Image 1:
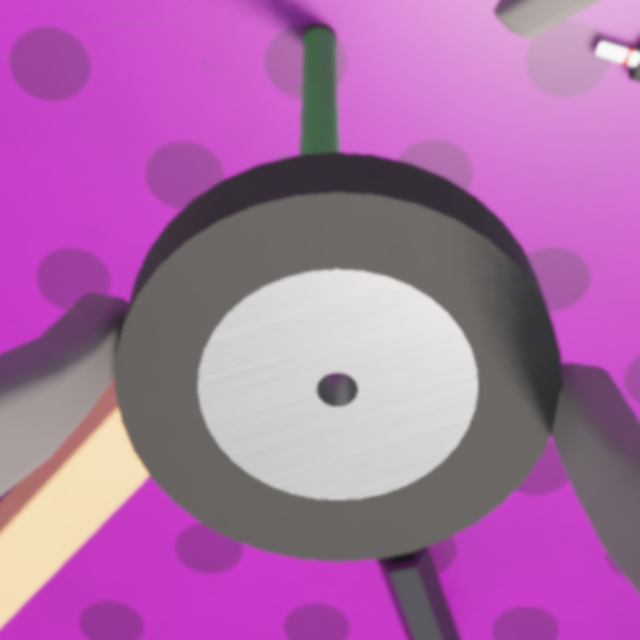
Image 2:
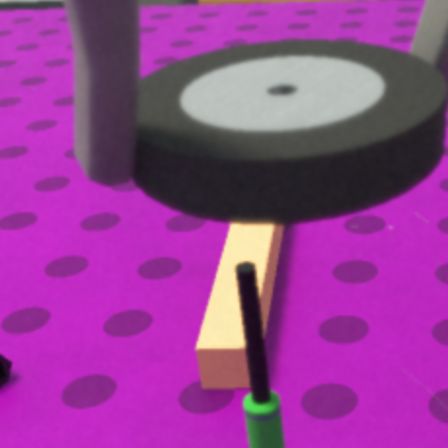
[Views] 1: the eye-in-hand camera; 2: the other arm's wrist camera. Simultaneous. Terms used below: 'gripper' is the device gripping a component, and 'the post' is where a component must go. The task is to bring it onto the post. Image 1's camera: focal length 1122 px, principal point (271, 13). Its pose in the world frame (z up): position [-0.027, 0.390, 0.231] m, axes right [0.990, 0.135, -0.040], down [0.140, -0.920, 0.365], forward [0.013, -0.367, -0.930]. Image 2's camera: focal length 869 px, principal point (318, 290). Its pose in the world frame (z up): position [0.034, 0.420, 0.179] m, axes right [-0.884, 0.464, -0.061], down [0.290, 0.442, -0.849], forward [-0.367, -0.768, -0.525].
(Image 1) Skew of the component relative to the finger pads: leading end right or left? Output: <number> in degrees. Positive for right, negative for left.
-6
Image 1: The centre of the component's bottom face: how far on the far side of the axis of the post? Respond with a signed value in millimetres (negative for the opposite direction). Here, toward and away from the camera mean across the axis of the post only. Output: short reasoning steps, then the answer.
Image 1: leading end at (334, 334), post at (319, 322)
Image 2: leading end at (287, 151), post at (245, 266)
Let g be the gap along the axis, d the offset away from image 1's camera, and s the offset to the right in image 1
s ≈ 1.8 mm
In image 1 it looks 1.2 mm out along the axis: 0.6 g + 0.8 d - 0.01 s = 1.2
In image 2 it looks 15.6 mm out along the axis: 0.87 g + 0.43 d - 0.24 s = 15.6
Solving: g = 28.1 mm, d = -19.5 mm
So: -19.5
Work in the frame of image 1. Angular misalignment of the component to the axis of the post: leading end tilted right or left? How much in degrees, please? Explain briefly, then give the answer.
Leading end at (334, 334)
10 mm back along its center line: (337, 395)
If it were straight, that would be at (336, 397)
The difference has a component of 1.4 px right
At about 10.06 px/mm, that's 1.4 / 10.06 = 0.1 mm
Its rear end leans asin(0.1 / 10) = 1° that way, so its leading end points left
So: Left, 1°
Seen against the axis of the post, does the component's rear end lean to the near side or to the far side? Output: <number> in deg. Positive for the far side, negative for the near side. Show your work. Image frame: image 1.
If it were straight, the component would be seen about 37° from end-on
It's seen about 36° from end-on
Its rear end leans 37 - 36 = 1° to the near side, so its leading end points to the far side
So: -1
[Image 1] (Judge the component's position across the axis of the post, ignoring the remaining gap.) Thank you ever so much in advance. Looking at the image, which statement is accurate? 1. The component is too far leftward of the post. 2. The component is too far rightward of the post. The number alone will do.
2
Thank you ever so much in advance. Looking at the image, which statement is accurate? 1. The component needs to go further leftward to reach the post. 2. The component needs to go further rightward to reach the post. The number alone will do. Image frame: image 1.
1
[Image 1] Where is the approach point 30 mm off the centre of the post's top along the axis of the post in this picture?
(319, 487)
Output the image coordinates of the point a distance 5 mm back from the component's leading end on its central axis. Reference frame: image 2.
(284, 118)
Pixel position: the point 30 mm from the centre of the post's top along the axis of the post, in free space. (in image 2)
(225, 103)
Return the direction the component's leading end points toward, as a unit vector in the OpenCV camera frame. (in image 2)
[0.06, 0.83, 0.55]
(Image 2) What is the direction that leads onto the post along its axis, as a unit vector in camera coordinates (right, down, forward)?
[0.06, 0.85, 0.53]
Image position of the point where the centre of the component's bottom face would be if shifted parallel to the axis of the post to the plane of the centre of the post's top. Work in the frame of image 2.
(301, 315)
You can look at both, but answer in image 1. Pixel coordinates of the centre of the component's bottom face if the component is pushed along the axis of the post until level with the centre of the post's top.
(332, 199)
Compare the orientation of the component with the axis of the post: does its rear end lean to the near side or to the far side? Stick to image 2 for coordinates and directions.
Near side
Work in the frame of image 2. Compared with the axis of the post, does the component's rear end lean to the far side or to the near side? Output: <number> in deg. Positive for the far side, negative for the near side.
-2
